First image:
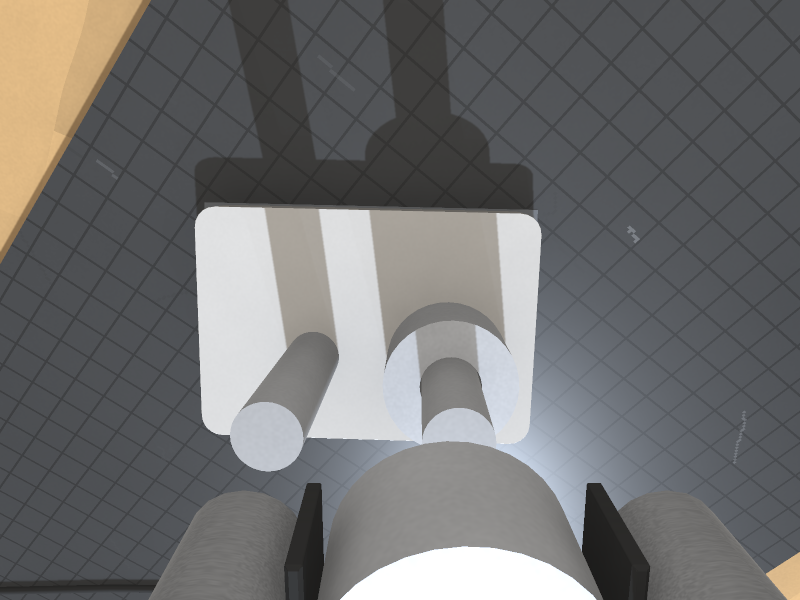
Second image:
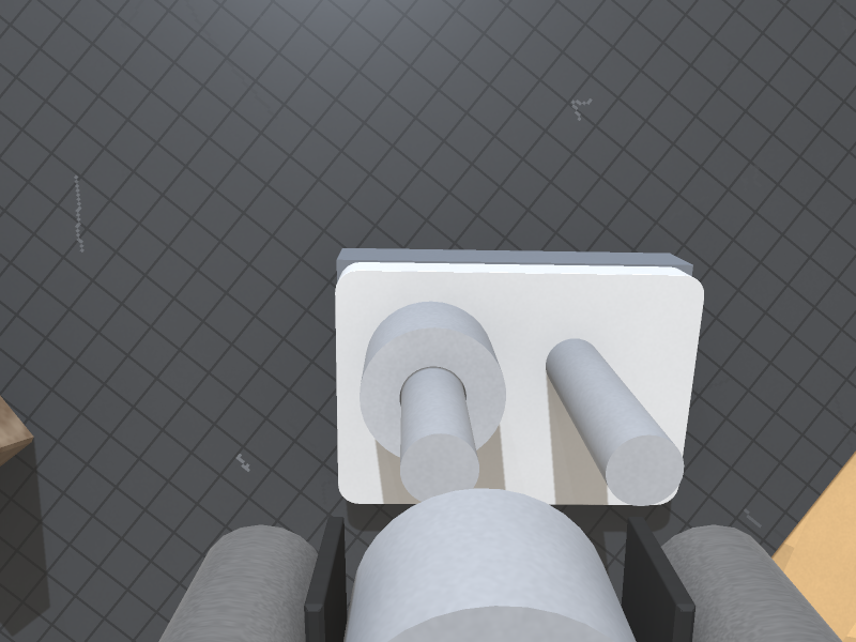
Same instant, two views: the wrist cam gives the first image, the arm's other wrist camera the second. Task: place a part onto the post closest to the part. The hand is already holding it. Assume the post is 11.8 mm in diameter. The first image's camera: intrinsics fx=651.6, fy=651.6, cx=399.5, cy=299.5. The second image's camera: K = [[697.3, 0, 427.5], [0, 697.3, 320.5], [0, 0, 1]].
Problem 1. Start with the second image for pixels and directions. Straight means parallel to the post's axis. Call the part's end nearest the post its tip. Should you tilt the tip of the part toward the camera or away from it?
toward
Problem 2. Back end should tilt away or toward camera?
away
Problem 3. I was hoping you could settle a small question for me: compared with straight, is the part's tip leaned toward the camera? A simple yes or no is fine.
No
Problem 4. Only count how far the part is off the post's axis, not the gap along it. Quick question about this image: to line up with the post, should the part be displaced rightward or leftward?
It should be displaced leftward.
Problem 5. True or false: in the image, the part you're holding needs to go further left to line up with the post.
True
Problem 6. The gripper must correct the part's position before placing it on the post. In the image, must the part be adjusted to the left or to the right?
To the left
